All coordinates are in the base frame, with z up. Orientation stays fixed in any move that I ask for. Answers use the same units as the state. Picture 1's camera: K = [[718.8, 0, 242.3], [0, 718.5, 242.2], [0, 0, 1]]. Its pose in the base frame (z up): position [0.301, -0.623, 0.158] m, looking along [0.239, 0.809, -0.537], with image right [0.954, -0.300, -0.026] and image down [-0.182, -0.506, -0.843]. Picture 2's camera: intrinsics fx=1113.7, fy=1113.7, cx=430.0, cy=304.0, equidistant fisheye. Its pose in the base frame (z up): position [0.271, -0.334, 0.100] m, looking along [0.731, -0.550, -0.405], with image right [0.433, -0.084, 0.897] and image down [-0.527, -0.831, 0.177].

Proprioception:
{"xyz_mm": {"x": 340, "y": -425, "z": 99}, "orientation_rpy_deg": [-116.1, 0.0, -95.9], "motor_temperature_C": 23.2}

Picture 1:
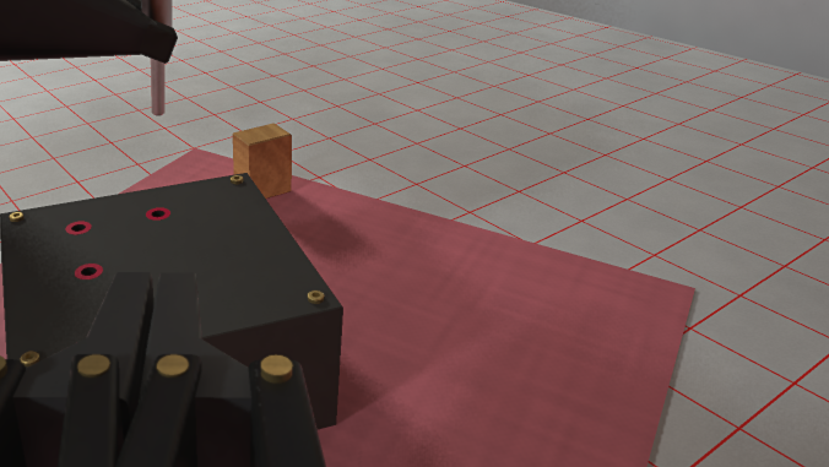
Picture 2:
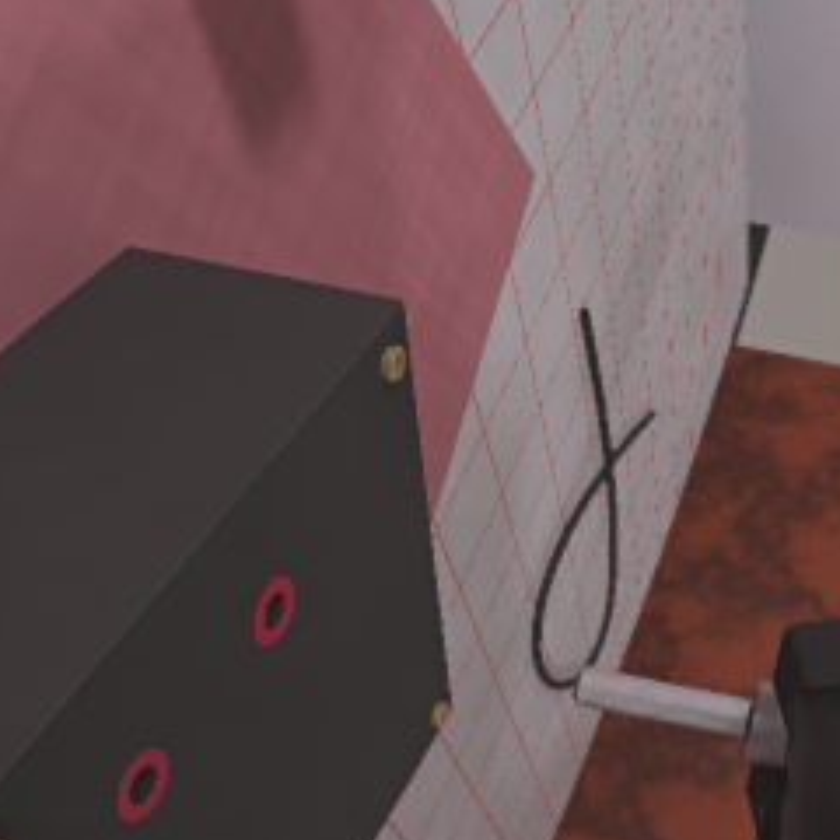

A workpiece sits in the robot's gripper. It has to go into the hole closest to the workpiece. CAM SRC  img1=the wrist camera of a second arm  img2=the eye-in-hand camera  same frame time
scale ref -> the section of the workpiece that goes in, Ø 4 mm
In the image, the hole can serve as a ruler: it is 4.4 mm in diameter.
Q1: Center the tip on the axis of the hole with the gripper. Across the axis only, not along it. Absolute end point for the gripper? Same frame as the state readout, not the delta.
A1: {"x": 337, "y": -425, "z": 99}
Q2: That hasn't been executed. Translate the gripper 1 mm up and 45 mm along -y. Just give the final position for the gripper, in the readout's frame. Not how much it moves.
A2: {"x": 340, "y": -470, "z": 100}
